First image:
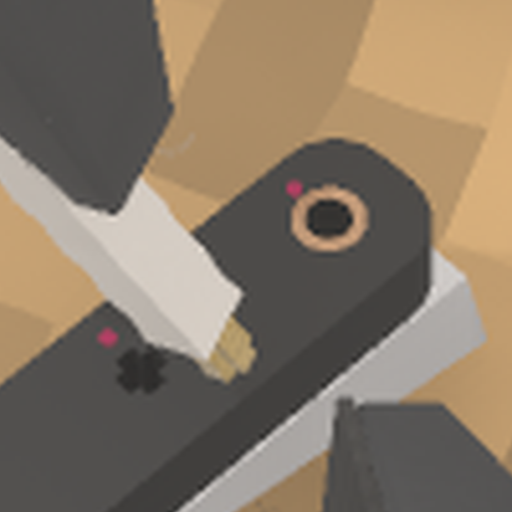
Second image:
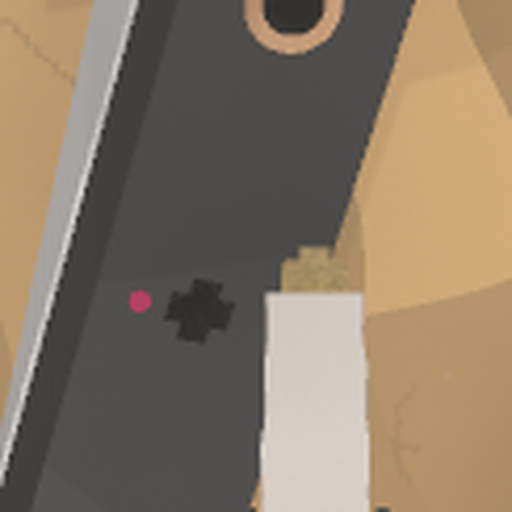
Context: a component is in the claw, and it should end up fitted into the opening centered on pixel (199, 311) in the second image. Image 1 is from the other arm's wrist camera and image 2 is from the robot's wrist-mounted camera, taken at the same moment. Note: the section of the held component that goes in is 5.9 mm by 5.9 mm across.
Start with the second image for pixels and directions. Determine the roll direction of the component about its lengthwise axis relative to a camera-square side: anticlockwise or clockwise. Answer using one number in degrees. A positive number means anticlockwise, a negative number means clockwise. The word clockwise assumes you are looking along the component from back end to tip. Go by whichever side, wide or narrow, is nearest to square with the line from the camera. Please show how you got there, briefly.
Across its tip, its midline runs from (287, 270) to (342, 270)
Square to the camera, that would run from (287, 270) to (342, 270)
So it's rolled about 0°
So: 0

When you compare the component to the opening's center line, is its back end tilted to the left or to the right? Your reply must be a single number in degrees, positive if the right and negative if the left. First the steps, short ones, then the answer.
Tip at (315, 270)
30 mm back along its center line: (315, 475)
If it were straight, that would be at (423, 410)
The difference has a component of 102.4 px to the left
At about 12.44 px/mm, that's 102.4 / 12.44 = 8.2 mm
Its back end leans asin(8.2 / 30) = 16° that way, so its tip points to the right
So: -16

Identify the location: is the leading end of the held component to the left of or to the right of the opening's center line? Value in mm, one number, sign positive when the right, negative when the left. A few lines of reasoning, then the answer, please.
Tip at (315, 270), opening at (199, 311)
Gap along the axis ≈ 4.1 mm
Pushed straight in, it lands at (302, 254)
Its miss has a component of 104.6 px to the right
Scale that way ≈ 10.54 px/mm
Offset = 104.6 / 10.54 = 9.9 mm
So: 9.9

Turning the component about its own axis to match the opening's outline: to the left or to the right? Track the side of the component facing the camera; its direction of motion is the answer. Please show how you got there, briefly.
Across its tip, its midline runs from (287, 270) to (342, 270)
Matched to the opening, that would run from (289, 262) to (341, 278)
So it's rolled about 19° to the left
So: Right

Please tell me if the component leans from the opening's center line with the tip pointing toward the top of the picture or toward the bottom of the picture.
Up

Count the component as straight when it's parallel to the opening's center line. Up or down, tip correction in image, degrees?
Down 10°

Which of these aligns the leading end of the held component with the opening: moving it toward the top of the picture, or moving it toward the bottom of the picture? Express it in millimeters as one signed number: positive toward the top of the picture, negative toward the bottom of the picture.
-4.6
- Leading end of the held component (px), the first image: (232, 359)
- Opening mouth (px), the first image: (141, 370)
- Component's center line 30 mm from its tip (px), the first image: (120, 234)
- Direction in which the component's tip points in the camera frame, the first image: [0.50, 0.52, 0.70]
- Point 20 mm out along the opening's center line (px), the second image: (254, 402)
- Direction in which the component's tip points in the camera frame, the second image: [-0.01, -0.53, 0.85]
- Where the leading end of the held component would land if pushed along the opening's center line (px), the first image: (234, 376)

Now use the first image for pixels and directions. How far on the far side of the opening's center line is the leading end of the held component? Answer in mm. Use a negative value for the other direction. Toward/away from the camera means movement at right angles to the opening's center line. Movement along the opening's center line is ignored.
-2.7

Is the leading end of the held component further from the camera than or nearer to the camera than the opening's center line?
Nearer
